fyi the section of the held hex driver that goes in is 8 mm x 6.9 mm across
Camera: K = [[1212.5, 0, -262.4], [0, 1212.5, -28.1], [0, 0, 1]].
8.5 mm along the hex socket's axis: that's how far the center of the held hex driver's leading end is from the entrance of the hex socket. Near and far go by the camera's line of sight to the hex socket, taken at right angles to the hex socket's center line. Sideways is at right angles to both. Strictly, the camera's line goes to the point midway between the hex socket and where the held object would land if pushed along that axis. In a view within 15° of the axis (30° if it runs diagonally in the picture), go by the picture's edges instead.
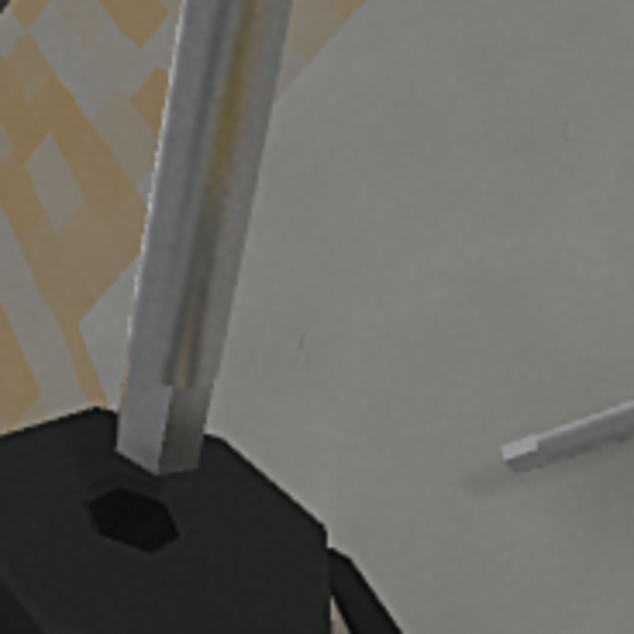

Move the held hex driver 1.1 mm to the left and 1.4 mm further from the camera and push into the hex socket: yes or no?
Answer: No. Tilt the held hex driver's back end 2 degrees to the left, pivoting on its tip. Roll it 17 degrees anticlockwise, as seen from its back end. Then make that move, and guide it straight in.

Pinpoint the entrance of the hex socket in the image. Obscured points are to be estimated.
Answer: (134, 511)

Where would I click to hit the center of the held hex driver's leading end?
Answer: (155, 448)

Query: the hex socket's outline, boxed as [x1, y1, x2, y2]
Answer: [90, 481, 179, 543]

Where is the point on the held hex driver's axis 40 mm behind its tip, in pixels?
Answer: (228, 46)

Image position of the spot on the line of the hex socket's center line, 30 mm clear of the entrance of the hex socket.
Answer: (169, 230)

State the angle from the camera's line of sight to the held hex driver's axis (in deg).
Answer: 51 degrees

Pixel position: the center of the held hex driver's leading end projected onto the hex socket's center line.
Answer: (143, 436)

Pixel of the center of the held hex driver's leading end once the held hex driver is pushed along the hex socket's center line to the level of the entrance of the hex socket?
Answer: (145, 524)
